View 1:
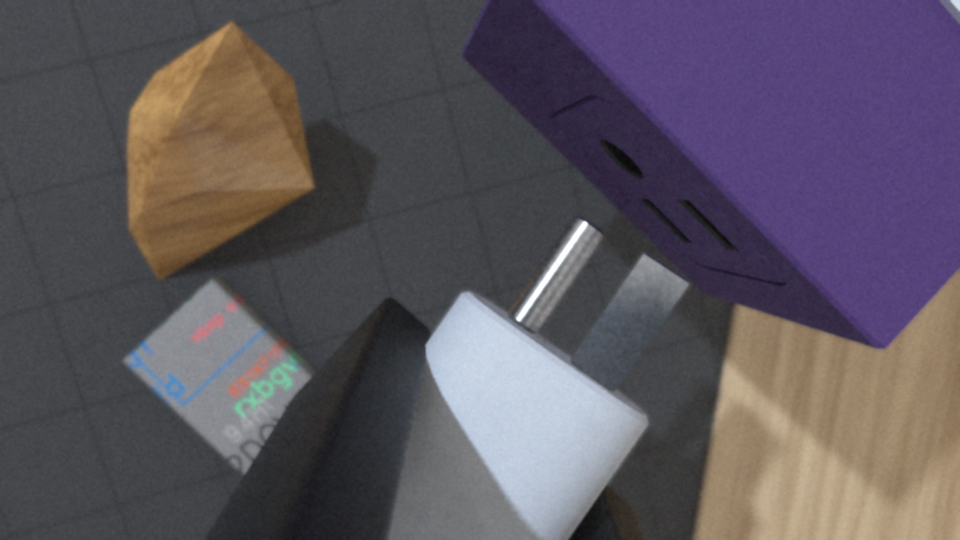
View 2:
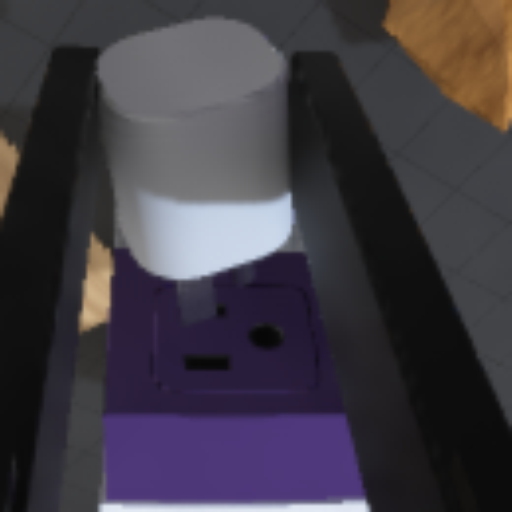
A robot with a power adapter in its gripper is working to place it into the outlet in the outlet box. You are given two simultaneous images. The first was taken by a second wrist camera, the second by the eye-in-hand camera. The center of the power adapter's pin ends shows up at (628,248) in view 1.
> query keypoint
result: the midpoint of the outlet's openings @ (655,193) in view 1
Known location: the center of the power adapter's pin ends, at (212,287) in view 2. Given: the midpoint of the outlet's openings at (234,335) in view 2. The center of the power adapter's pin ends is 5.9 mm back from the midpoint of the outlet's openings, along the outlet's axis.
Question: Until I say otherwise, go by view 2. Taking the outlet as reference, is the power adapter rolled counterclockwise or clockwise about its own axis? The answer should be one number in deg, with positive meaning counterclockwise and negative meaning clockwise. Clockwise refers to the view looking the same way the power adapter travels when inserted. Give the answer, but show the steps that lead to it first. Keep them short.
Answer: Across its tip, its midline runs from (170,301) to (254,273)
Matched to the outlet, that would run from (168,291) to (257,283)
So it's rolled about 19° counterclockwise
Answer: 19

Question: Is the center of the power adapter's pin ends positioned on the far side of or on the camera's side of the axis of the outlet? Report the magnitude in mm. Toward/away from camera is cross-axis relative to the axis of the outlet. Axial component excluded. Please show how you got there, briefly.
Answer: View 2: tip at (212,287), outlet at (234,335)
View 1: tip at (628,248), outlet at (655,193)
Let g be the gap along the axis, d the offset away from view 2's camera, and s the offset to the right in view 2
s ≈ -4.8 mm
In view 2 it looks 8.3 mm out along the axis: 0.67 g + 0.74 d + 0.02 s = 8.3
In view 1 it looks 7.4 mm out along the axis: 0.97 g + 0.22 d - 0.09 s = 7.4
Solving: g = 5.8 mm, d = 6.1 mm
Answer: Far side, 6.1 mm

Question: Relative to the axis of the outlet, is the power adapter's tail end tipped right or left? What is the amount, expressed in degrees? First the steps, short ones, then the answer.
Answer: Tip at (212,287)
30 mm back along its center line: (198,158)
If it were straight, that would be at (224,156)
The difference has a component of 25.5 px left
At about 6.16 px/mm, that's 25.5 / 6.16 = 4.1 mm
Its tail end leans asin(4.1 / 30) = 8° that way, so its tip points right
Answer: Left, 8°

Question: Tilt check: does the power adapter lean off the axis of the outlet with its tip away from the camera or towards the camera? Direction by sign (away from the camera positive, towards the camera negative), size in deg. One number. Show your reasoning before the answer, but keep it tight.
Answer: Tip at (212,287)
30 mm back along its center line: (198,158)
If it were straight, that would be at (224,156)
The difference has a component of 2.4 px towards the camera
At about 3.69 px/mm, that's 2.4 / 3.69 = 0.7 mm
Its tail end leans asin(0.7 / 30) = 1° that way, so its tip points away from the camera
Answer: 1

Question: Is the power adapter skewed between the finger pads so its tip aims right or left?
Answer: Right
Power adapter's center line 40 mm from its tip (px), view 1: (451,504)
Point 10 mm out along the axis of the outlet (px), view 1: (599,255)
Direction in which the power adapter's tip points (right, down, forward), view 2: [0.09, 0.84, 0.53]
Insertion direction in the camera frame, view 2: [-0.05, 0.85, 0.53]
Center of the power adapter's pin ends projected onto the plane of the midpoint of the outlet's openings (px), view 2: (210,309)
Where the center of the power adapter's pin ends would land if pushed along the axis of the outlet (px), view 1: (659,215)

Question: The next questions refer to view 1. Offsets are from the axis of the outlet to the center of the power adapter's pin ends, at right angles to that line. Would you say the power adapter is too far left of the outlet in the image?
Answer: No

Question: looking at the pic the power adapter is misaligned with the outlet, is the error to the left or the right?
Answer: to the right
